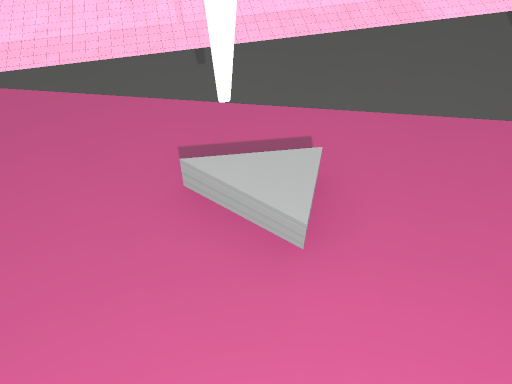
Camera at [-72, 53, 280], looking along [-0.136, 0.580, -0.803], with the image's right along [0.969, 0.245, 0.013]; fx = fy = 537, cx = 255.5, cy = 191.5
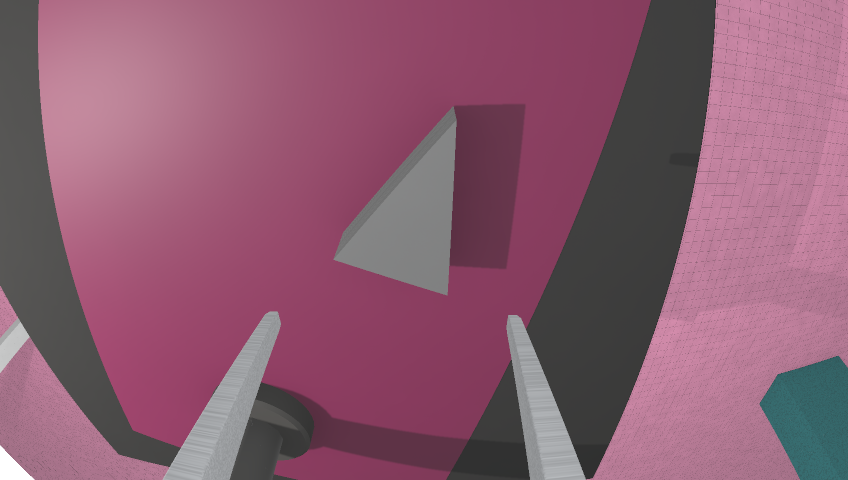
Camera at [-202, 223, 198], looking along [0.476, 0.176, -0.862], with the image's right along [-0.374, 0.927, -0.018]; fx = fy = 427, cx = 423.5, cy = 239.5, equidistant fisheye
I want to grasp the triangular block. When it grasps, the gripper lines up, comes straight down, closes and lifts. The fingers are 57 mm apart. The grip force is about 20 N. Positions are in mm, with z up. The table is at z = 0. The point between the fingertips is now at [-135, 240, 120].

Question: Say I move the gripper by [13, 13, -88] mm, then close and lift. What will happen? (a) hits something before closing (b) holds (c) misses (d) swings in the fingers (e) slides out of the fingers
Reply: c
